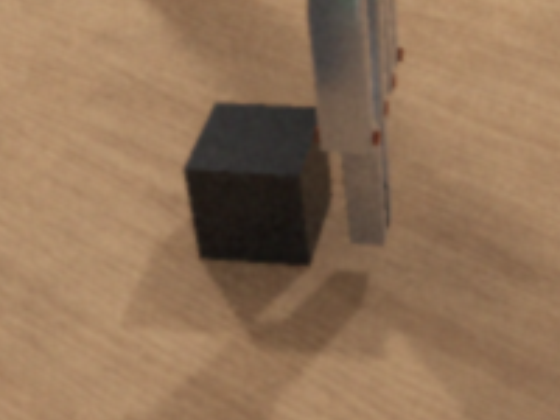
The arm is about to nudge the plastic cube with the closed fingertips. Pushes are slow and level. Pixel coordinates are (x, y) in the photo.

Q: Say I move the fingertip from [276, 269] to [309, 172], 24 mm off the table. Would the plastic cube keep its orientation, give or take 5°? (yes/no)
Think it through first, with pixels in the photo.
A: In the photo, it goes mostly up.
The center of mass is at [261, 183]. Projected to the push's height, it's at [260, 170].
The push's line passes right of the center of mass.
Pushing up, right of the center of mass, turns it counterclockwise.
Answer: no
